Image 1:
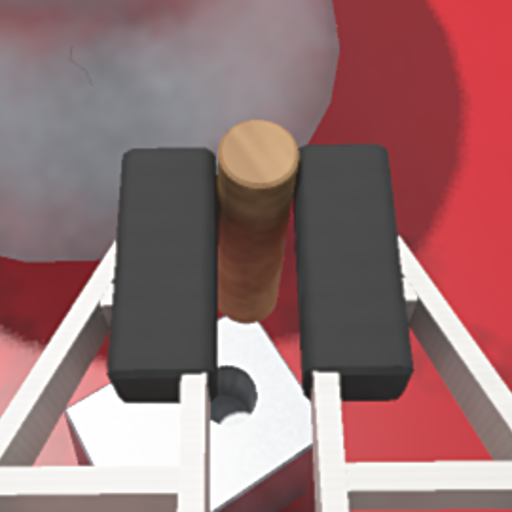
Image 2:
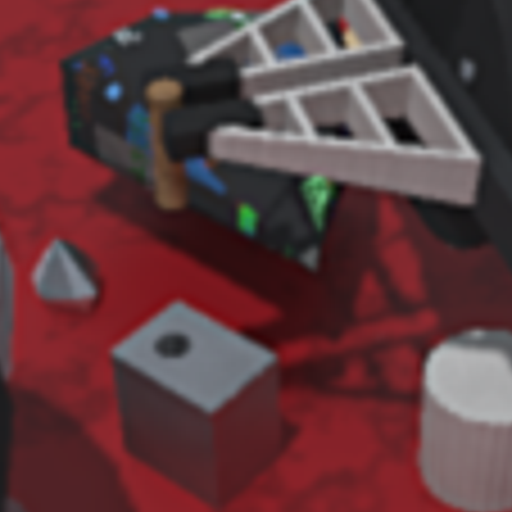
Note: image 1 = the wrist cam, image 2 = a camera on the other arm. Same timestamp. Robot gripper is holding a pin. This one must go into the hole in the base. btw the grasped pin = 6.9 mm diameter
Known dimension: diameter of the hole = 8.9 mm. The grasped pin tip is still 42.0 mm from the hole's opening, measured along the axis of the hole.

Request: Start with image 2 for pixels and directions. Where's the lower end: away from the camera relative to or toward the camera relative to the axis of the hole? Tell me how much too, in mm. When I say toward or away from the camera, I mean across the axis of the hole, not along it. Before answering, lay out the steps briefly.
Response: Image 2: lower end at [173, 200], hole at [173, 345]
Image 1: lower end at [245, 295], hole at [227, 394]
Let g be the gap along the axis, d the offset away from image 2's camera, and s the offset to the right in image 2
s ≈ 3.1 mm
In image 2 it looks 31.3 mm out along the axis: 0.74 g + 0.68 d = 31.3
In image 1 it looks 0.4 mm across the axis (right is positive): 1.0 d - 0.05 s = 0.4
Solving: g = 41.8 mm, d = 0.6 mm
Final answer: 0.6 mm away
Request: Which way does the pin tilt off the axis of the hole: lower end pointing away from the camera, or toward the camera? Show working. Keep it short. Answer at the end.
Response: Lower end at [173, 200]
20 mm back along its center line: [167, 124]
If it were straight, that would be at [166, 123]
The difference has a component of 1.5 px toward the camera
At about 2.67 px/mm, that's 1.5 / 2.67 = 0.6 mm
Its top leans asin(0.6 / 20) = 2° that way, so its lower end points away from the camera
Final answer: away
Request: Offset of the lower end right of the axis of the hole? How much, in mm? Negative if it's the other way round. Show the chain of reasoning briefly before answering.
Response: Lower end at [173, 200], hole at [173, 345]
Gap along the axis ≈ 42.0 mm
Pushed straight in, it lands at [186, 342]
Its miss has a component of 13.2 px right
Scale that way ≈ 4.26 px/mm
Offset = 13.2 / 4.26 = 3.1 mm
Final answer: 3.1
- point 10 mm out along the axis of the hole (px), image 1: [231, 370]
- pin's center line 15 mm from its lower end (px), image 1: [251, 230]
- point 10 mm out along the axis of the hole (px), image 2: [169, 313]
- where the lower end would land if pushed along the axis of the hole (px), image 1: [226, 416]
